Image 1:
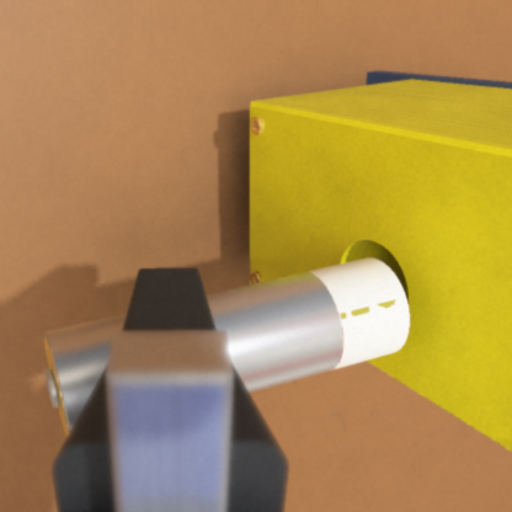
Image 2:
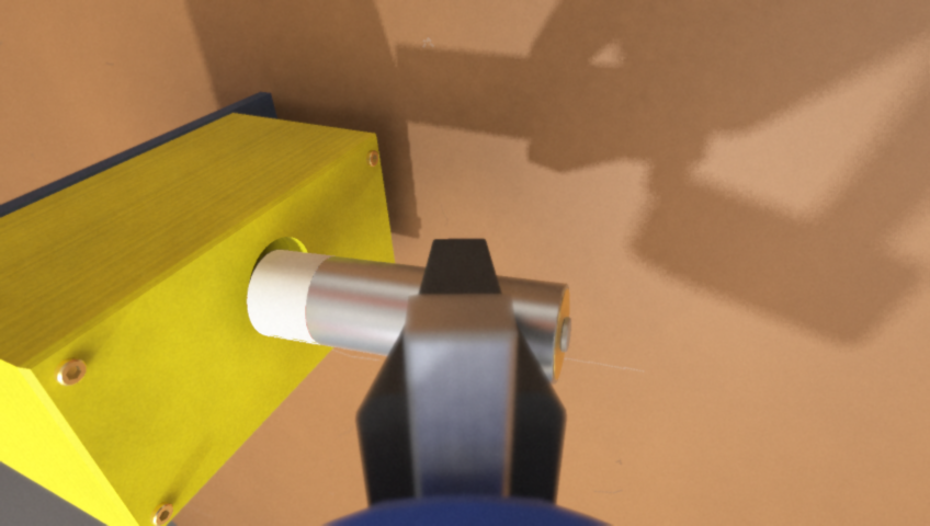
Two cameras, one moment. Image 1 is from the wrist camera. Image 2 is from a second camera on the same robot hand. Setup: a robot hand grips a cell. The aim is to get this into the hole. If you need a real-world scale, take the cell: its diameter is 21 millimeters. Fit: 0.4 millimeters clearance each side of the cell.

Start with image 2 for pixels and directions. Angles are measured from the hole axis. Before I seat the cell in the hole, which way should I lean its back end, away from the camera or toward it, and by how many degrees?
Toward the camera, by 4 degrees.

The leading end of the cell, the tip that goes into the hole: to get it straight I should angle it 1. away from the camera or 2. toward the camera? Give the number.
1

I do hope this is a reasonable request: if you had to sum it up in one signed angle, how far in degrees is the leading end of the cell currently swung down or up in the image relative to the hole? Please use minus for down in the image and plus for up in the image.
-7°

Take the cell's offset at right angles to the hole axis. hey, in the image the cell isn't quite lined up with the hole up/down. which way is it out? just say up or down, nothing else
down

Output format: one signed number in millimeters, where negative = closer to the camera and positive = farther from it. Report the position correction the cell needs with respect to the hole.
5

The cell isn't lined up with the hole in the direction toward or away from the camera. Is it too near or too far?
Too near

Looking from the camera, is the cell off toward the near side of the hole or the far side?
Near side
